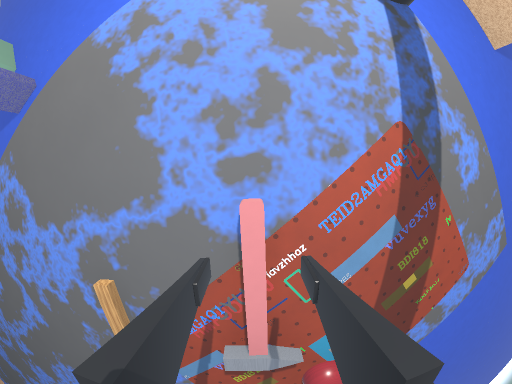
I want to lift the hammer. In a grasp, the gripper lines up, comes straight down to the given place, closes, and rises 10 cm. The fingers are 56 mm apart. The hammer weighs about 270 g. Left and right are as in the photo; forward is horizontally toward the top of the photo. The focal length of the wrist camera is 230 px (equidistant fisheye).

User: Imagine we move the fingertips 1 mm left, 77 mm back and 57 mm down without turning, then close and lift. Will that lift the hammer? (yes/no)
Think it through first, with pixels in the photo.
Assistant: Open fingertips: [225, 312] and [283, 311]
Their height above the table: 7 mm
Way in: clear.
The fingers overlap it by 9 mm from their tips.
Width at the pads: 19 mm
Once gripped, the pads press on it head-on.
Weight: about 270 g
Center of mass: [255, 351], 53 mm horizontally from the middle of where it's gripped
The pads can hold that.
Answer: yes

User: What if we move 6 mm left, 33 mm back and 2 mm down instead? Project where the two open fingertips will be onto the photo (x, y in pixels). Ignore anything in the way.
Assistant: [205, 307] and [287, 307]

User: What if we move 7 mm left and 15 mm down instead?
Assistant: [203, 257] and [285, 256]

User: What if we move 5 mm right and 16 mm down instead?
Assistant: [221, 257] and [303, 255]
